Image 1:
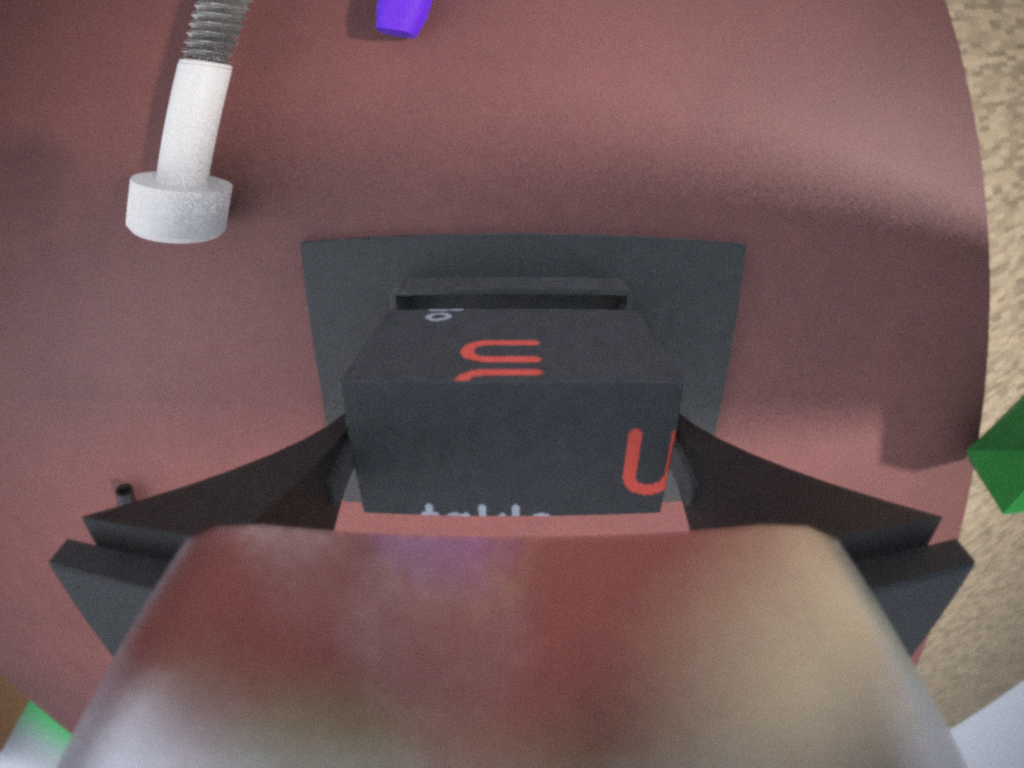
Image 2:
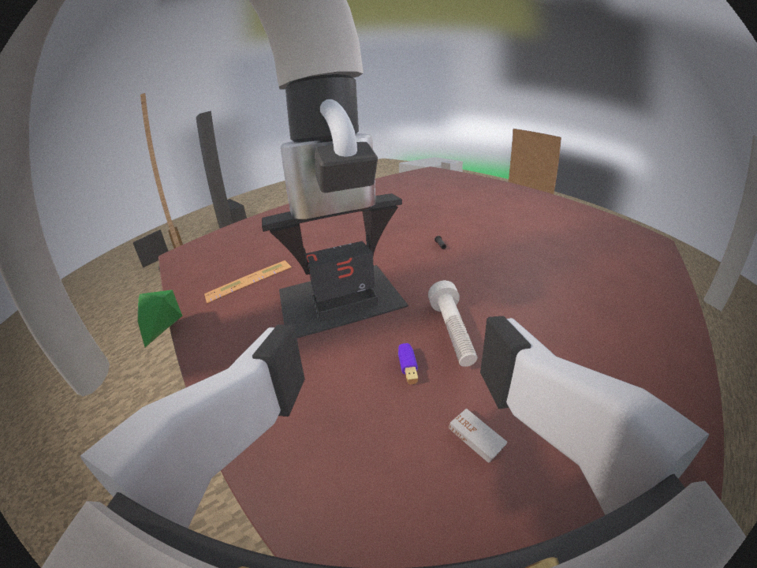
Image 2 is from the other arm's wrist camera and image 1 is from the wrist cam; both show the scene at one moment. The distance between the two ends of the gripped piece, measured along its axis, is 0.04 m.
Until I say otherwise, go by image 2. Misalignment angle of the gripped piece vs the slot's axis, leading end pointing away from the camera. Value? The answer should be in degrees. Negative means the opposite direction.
0
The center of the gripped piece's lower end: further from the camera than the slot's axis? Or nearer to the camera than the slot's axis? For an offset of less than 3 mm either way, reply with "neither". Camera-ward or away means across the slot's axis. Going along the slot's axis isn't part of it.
neither
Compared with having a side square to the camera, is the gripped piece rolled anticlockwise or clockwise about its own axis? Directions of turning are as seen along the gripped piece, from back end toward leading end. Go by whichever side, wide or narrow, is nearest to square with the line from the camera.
anticlockwise
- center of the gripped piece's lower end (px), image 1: [511, 365]
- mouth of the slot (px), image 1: [511, 348]
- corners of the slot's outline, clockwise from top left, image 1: [395, 295], [627, 295], [618, 398], [404, 398]
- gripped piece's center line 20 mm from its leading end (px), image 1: [511, 403]
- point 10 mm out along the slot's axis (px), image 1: [511, 363]
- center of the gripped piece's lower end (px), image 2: [342, 287]
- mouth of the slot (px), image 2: [344, 295]
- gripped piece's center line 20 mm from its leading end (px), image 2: [340, 270]
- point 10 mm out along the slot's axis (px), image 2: [342, 288]
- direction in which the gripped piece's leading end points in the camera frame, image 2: [0.04, 0.83, 0.56]
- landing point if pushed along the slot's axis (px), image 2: [343, 295]
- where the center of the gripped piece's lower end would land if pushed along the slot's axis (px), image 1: [511, 348]
